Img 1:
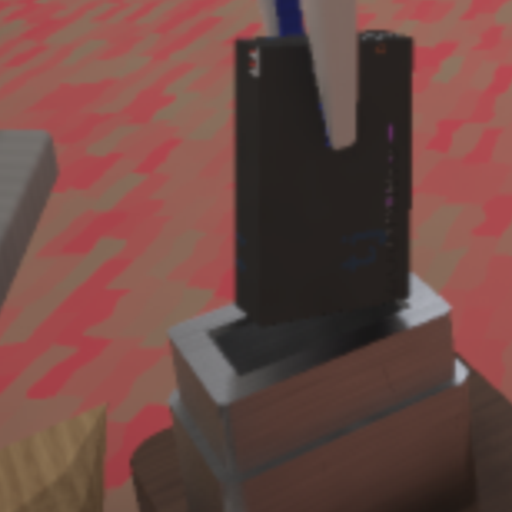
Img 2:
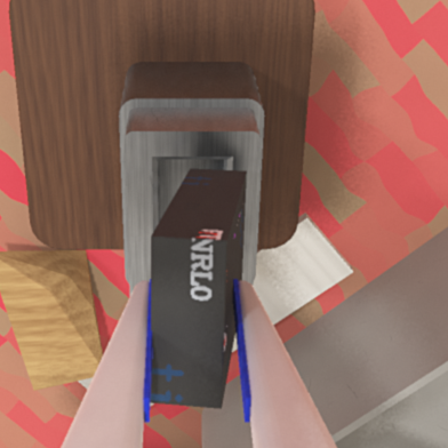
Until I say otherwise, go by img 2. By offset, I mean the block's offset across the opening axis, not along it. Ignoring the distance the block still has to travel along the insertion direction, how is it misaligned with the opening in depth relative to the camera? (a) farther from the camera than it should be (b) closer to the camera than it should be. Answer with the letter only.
b

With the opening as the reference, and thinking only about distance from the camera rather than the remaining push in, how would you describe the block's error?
Closer to the camera than the target

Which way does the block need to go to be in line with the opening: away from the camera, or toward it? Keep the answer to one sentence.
It needs to go away from the camera.

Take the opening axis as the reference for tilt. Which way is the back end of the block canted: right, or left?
It's canted left.

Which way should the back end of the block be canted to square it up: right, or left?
It should be canted right.

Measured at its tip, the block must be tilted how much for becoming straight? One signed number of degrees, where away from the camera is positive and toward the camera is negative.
-11.6°

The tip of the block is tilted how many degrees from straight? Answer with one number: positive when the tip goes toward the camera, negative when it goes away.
-11.6°

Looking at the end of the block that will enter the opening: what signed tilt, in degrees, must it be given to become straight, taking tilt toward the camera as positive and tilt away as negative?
11.6°

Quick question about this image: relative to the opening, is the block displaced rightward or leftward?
It's displaced rightward.
